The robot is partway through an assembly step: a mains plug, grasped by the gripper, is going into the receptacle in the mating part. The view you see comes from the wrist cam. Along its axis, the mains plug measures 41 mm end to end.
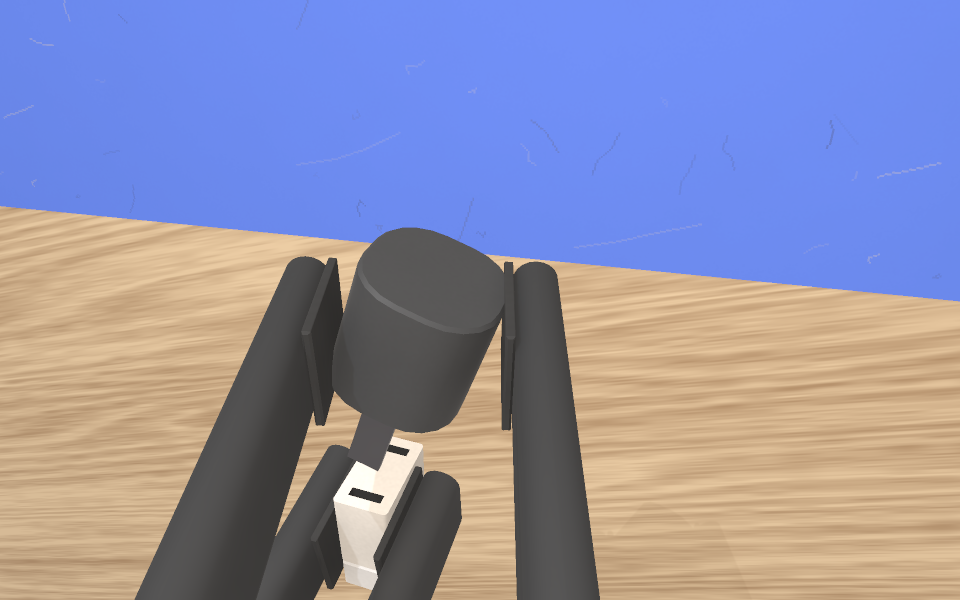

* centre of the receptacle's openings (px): [380, 471]
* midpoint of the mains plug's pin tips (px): [377, 439]
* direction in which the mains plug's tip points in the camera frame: [-0.32, 0.75, 0.58]
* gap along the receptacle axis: 9.1 mm
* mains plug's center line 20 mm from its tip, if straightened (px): [370, 358]
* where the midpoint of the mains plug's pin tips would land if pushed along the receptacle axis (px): [380, 471]

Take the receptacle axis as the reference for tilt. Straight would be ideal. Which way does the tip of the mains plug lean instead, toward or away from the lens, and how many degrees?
Away from the lens, 6.4°

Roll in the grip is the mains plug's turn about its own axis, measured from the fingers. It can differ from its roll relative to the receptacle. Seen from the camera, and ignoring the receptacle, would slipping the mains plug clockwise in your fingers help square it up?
No

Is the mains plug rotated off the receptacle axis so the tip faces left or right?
left

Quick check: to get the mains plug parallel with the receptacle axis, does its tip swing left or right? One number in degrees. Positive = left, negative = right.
-16.7
